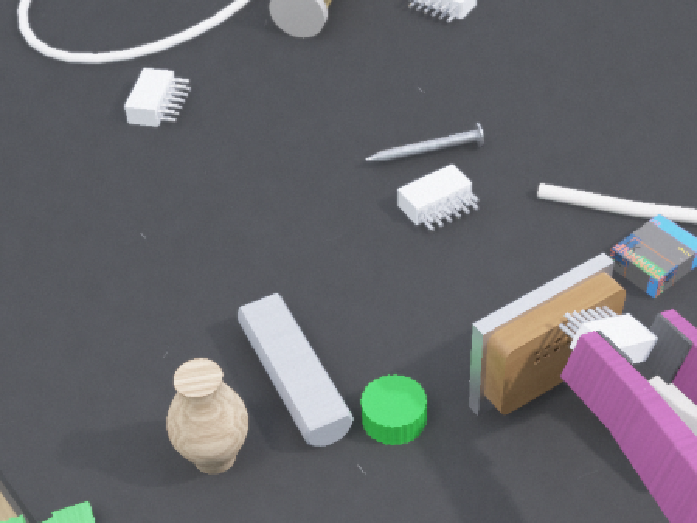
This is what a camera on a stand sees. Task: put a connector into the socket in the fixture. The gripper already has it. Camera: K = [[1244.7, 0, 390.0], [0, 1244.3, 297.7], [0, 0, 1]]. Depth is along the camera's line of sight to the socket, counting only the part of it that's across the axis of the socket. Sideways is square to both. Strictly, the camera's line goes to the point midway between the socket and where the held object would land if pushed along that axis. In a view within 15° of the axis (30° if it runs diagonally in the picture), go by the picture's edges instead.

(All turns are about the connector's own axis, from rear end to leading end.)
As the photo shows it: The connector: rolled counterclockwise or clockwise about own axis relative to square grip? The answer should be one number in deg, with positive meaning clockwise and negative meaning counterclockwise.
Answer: 8
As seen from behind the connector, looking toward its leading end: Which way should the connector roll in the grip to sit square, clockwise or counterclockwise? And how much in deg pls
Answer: 8 deg counterclockwise
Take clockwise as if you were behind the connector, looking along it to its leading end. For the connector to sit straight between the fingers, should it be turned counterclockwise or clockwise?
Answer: Counterclockwise
